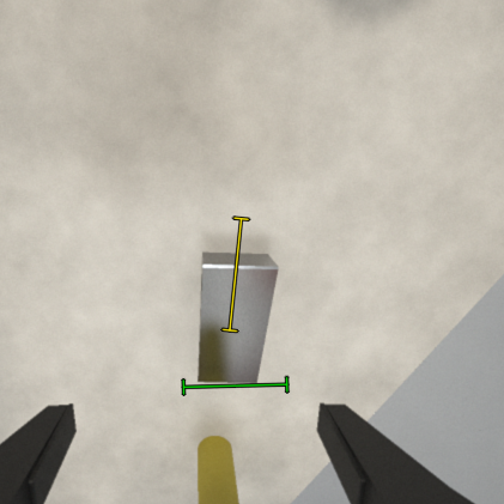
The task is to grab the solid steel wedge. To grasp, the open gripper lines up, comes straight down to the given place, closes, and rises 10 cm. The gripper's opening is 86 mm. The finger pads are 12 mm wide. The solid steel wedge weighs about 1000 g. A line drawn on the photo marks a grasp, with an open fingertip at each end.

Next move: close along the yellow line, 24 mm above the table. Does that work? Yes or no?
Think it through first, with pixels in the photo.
Open fingertips: (229, 330) and (241, 218)
Way in: clear.
The fingers overlap it by 15 mm from their tips.
They meet a corner or a slope.
That's too steep for friction to hold.
Answer: No
